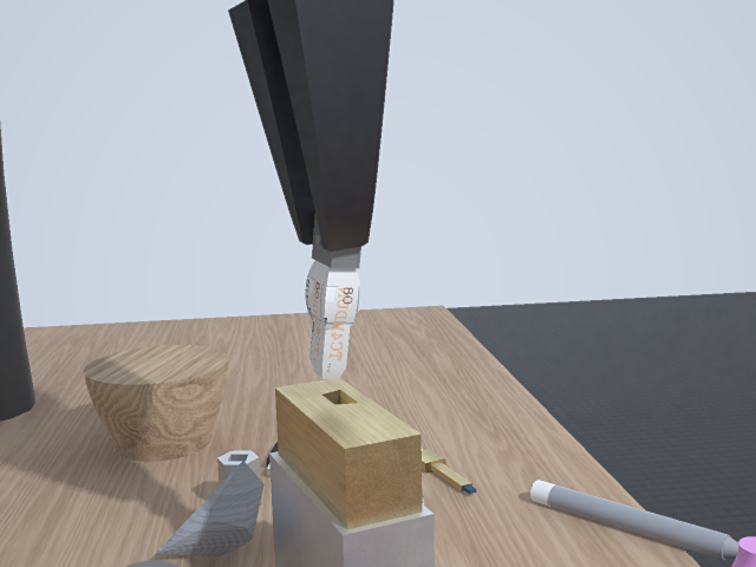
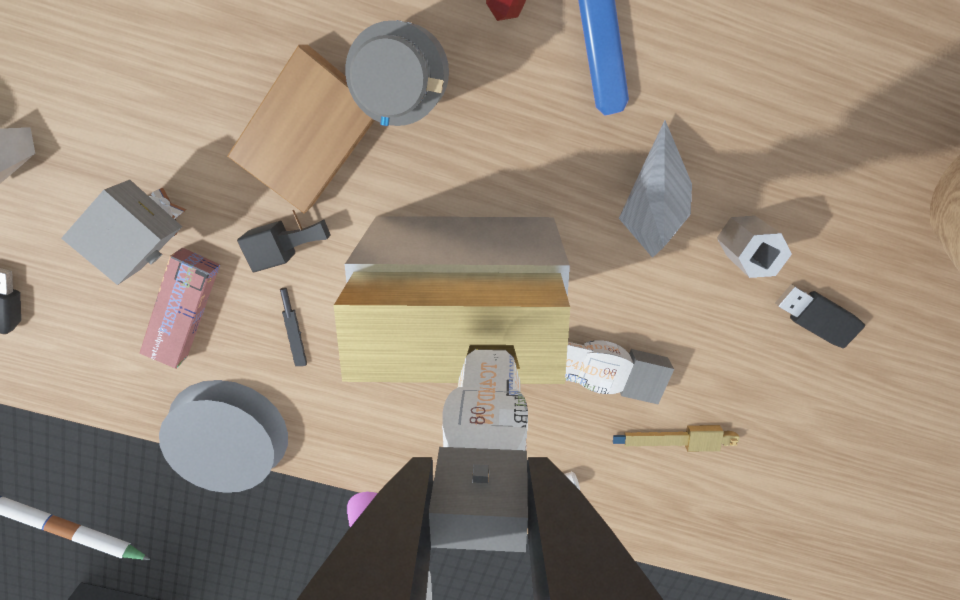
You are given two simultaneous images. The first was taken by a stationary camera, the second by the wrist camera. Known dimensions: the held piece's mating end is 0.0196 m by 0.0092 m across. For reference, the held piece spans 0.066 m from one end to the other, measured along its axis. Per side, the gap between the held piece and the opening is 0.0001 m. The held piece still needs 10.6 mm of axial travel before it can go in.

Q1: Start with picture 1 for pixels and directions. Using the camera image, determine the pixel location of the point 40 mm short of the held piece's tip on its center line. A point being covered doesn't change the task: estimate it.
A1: [333, 278]
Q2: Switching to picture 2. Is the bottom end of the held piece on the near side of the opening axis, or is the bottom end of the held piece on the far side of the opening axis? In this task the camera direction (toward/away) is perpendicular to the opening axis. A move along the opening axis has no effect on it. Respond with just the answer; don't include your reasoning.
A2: near side
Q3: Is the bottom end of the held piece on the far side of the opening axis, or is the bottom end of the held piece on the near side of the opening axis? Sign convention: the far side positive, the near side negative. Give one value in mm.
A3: -6
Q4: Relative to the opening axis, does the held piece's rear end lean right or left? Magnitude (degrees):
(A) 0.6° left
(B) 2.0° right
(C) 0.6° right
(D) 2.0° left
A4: D
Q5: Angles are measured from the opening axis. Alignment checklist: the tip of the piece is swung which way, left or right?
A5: right
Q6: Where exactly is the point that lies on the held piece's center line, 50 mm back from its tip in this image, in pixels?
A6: [481, 477]
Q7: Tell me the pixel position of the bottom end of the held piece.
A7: [490, 357]
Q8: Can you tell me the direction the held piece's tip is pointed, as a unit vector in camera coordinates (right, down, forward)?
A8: [0.06, -0.51, 0.86]
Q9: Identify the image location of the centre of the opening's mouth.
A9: [491, 356]
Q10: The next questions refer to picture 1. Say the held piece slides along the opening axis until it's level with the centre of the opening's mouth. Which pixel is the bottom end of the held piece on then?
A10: [326, 400]
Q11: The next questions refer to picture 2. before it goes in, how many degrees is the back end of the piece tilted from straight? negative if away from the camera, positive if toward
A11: -6.5°
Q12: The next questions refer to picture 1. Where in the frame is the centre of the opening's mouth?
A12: [338, 397]
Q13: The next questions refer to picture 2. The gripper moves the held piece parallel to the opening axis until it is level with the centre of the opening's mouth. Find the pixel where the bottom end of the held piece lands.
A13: [490, 342]
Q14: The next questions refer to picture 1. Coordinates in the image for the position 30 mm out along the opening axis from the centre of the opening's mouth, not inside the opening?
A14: [336, 326]
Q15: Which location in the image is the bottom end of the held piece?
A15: [325, 375]
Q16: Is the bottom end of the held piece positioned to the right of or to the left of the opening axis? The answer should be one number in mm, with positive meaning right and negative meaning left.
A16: -5
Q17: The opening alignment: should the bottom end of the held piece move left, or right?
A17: right
